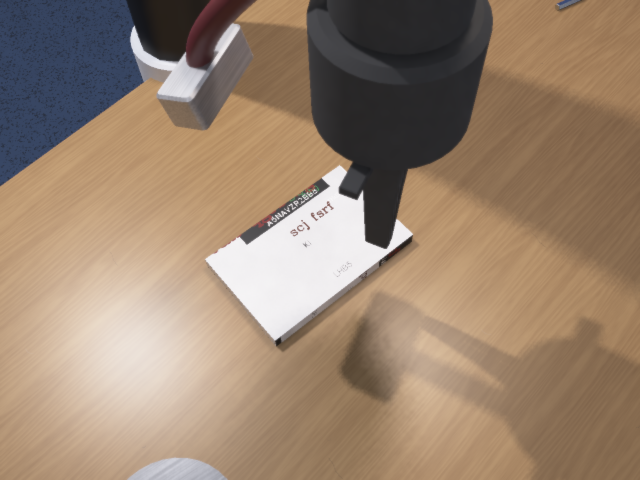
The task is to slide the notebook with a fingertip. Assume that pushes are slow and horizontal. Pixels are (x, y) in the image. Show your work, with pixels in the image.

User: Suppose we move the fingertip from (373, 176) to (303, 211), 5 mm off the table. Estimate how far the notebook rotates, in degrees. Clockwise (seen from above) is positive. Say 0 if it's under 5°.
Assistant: Center of mass: (309, 250)
Looking along the push, its line passes 33 mm right of the center of mass.
Pushing on the right turns it counterclockwise.
Answer: -23
